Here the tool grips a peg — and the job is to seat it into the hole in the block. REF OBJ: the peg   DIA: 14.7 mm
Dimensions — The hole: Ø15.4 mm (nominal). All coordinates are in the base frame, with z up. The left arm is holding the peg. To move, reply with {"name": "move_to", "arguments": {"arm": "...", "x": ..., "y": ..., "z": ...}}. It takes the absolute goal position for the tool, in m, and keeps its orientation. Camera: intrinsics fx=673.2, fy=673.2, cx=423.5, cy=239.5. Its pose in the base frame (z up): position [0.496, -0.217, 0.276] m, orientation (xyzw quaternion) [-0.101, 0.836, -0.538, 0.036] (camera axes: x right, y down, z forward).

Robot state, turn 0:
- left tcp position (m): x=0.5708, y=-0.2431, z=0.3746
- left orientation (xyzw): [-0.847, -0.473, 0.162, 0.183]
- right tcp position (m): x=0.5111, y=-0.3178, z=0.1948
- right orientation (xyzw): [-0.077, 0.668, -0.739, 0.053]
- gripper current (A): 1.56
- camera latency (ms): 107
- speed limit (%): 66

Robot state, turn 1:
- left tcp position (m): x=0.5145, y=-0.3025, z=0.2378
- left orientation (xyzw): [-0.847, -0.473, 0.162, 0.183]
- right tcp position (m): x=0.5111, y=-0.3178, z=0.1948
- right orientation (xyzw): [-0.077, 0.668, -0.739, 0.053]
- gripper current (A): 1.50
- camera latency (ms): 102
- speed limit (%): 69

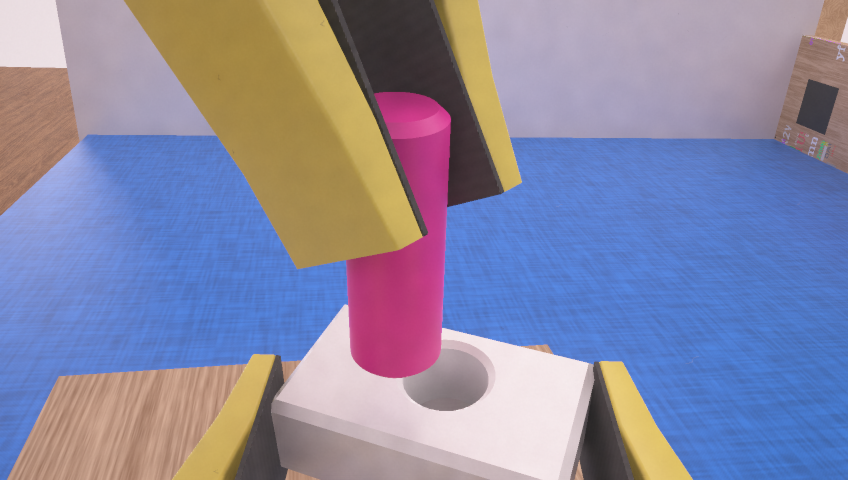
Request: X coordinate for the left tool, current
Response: 0.5145
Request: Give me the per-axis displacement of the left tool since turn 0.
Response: x=-0.0563, y=-0.0594, z=-0.1368
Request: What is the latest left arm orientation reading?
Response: [-0.847, -0.473, 0.162, 0.183]
